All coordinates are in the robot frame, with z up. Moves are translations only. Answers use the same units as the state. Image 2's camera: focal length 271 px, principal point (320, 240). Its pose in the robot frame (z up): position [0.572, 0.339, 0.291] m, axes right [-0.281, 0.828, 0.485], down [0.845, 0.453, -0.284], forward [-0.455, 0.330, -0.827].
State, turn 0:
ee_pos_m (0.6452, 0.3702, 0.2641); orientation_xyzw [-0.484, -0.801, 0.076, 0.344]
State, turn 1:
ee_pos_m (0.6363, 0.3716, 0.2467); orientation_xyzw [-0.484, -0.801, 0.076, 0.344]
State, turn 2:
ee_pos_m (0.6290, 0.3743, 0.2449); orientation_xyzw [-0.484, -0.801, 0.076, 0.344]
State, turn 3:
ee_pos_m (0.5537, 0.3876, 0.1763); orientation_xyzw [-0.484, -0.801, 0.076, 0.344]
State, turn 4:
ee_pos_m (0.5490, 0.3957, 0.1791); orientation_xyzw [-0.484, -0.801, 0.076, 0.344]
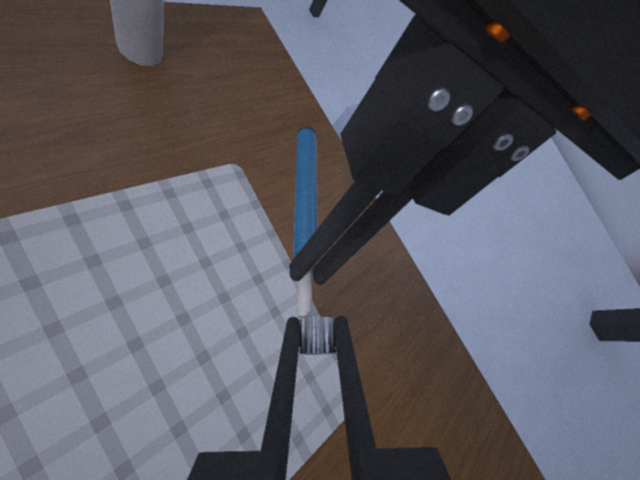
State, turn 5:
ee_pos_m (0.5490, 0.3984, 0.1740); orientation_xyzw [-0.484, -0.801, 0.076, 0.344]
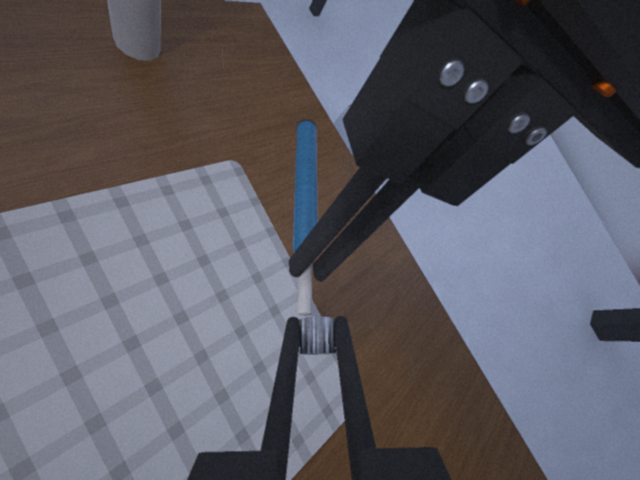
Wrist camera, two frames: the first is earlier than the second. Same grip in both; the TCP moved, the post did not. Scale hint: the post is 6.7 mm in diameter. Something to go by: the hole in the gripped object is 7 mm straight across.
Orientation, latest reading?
[-0.484, -0.801, 0.076, 0.344]
